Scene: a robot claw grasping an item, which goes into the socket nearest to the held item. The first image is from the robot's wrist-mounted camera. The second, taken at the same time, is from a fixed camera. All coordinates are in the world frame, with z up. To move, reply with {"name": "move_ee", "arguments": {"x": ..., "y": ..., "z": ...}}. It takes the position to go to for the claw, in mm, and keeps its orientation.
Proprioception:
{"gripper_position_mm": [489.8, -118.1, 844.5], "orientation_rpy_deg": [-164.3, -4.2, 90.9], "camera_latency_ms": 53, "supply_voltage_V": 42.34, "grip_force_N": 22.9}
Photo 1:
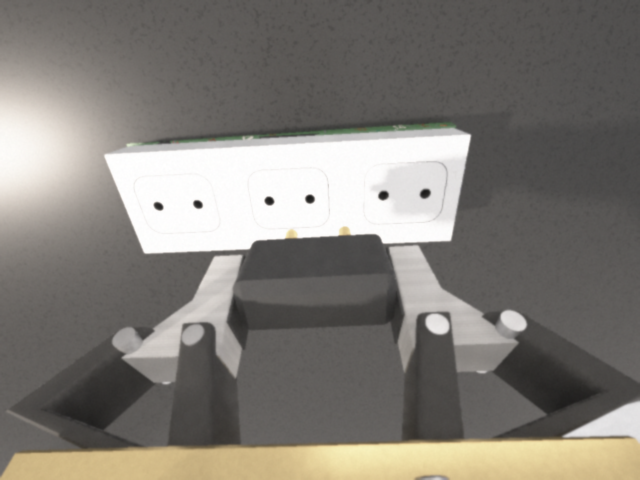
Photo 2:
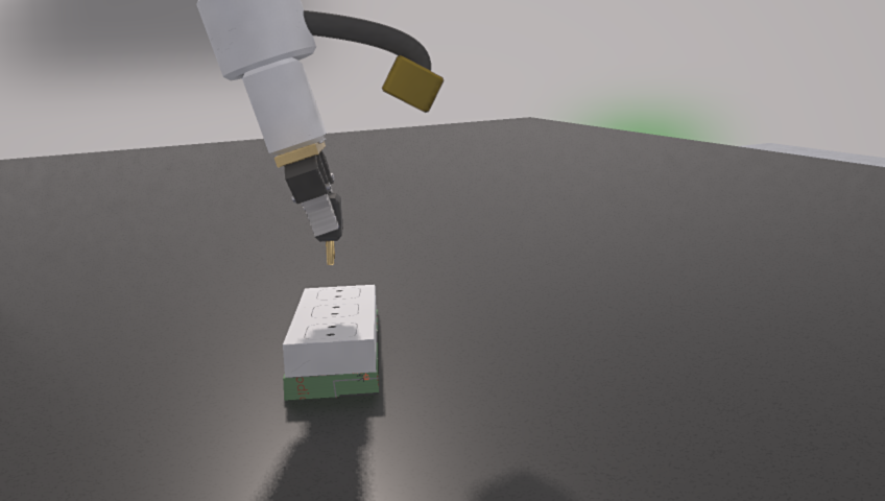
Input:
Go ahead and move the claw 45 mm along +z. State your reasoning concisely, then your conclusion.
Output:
Now at [489.8, -118.1, 844.5]
Move by [0.0, 0.0, 45.0]
x: 489.8 + 0.0 = 489.8
y: -118.1 + 0.0 = -118.1
z: 844.5 + 45.0 = 889.5
=> {"name": "move_ee", "arguments": {"x": 489.8, "y": -118.1, "z": 889.5}}
